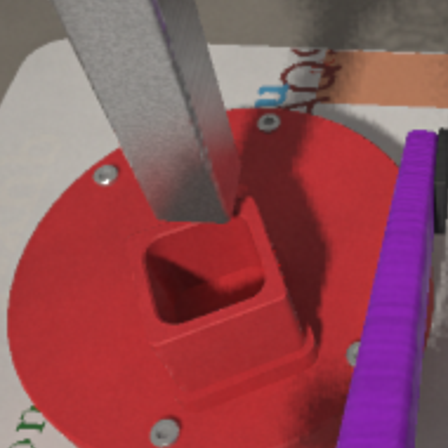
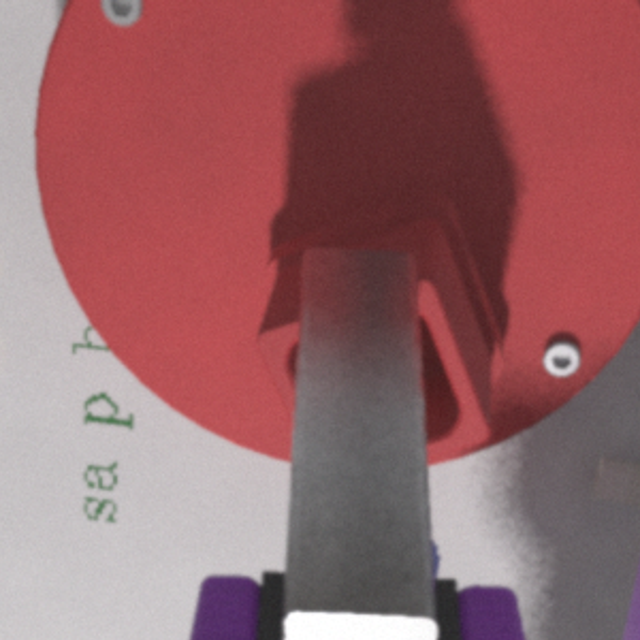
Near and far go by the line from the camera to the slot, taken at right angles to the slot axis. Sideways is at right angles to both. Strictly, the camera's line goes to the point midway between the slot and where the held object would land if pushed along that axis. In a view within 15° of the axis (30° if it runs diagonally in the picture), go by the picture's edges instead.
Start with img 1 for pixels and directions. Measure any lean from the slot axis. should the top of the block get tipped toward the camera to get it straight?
no
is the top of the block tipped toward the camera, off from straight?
yes
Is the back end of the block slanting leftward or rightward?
It slants rightward.
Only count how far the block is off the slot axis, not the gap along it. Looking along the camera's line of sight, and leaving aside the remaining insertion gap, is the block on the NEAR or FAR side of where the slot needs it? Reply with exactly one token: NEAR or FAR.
FAR
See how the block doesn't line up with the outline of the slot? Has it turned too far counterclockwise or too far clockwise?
clockwise
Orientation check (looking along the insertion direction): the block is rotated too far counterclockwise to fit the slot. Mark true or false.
False
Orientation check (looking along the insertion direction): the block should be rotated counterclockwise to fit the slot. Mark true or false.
True
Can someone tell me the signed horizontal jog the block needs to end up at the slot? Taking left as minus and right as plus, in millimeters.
-6 mm
